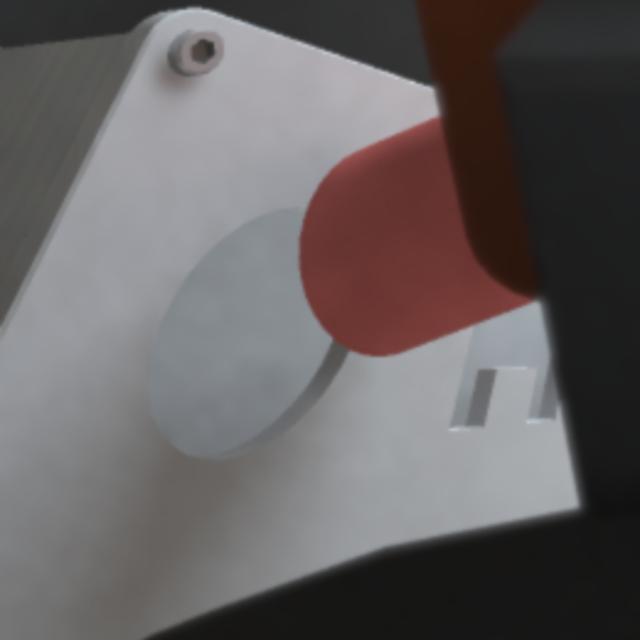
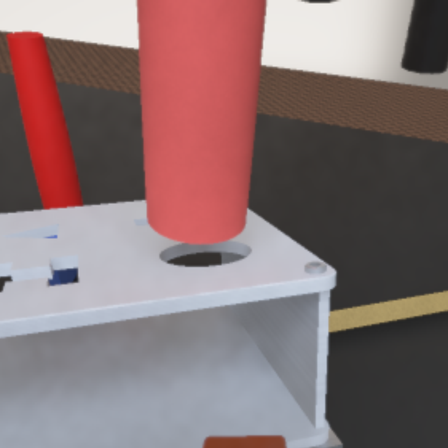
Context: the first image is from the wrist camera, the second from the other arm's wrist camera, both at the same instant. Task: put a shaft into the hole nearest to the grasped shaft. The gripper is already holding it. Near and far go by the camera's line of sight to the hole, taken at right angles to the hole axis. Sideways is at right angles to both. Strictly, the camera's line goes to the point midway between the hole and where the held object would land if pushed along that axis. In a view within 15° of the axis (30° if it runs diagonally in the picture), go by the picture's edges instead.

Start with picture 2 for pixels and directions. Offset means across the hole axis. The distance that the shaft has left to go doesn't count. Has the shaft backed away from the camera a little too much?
No
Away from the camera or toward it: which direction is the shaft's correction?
Away from the camera.
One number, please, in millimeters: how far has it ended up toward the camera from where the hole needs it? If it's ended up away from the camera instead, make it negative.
+10.0 mm
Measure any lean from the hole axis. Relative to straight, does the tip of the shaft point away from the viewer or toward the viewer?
away
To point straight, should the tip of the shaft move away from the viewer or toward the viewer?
toward
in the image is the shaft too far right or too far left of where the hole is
too far left
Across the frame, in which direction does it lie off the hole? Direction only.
left
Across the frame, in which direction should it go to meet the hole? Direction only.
right
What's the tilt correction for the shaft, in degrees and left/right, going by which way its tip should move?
6° right
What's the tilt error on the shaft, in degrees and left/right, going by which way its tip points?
6° left
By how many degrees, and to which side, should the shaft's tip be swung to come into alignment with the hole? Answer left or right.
6 degrees, right
